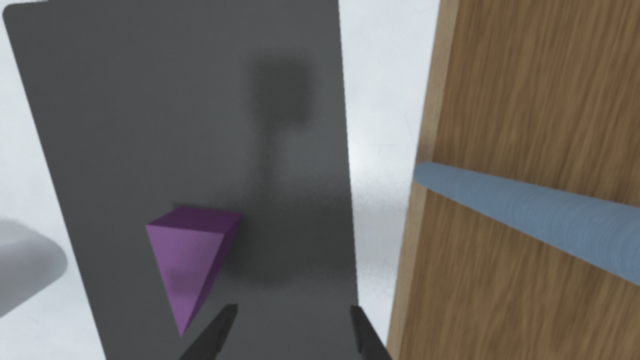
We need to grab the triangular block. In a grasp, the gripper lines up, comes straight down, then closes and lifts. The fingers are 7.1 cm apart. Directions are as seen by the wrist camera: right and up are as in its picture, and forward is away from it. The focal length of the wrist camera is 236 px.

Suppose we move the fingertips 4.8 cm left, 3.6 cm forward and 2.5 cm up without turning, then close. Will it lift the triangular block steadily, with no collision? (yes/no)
no

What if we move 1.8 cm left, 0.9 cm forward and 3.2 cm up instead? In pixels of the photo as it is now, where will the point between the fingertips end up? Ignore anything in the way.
[268, 253]

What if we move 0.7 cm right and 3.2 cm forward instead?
[307, 285]
